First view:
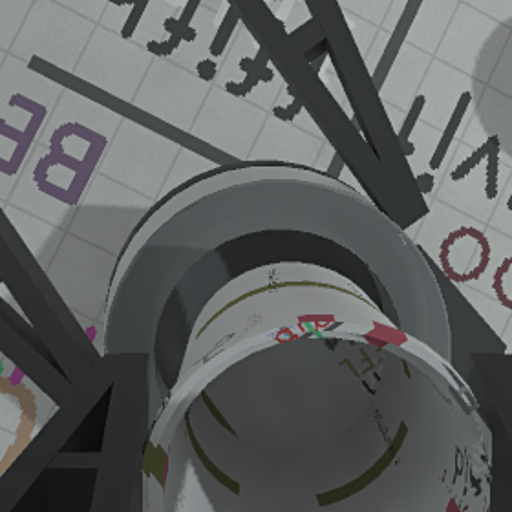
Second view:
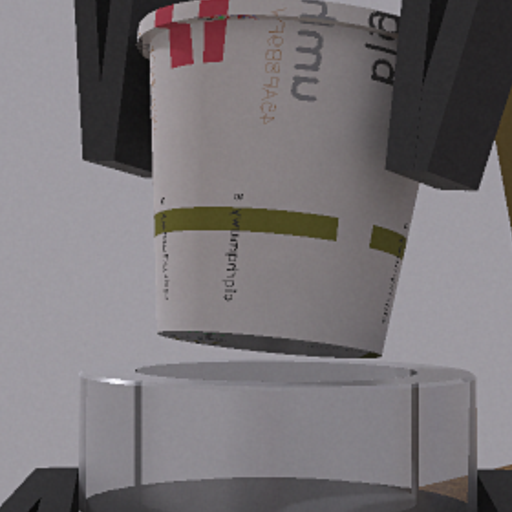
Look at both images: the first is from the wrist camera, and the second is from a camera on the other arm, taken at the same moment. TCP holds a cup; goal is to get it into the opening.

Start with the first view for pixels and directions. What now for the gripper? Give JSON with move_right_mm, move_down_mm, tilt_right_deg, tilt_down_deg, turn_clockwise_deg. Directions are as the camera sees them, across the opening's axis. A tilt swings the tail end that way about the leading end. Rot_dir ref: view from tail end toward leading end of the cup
{"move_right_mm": -0.9, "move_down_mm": -0.1, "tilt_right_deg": 1, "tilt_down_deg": -9, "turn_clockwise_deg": 0}
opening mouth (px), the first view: (279, 353)
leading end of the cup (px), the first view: (288, 359)
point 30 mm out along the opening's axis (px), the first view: (307, 418)
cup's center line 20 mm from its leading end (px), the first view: (305, 428)
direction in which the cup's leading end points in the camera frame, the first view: [-0.06, -0.20, 0.98]
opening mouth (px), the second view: (275, 370)
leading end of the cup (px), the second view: (268, 345)
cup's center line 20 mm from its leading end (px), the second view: (285, 172)
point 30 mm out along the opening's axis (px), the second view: (275, 105)
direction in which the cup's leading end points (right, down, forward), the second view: [-0.11, 0.98, -0.18]
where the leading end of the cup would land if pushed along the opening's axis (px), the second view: (268, 370)
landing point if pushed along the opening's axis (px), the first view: (286, 354)
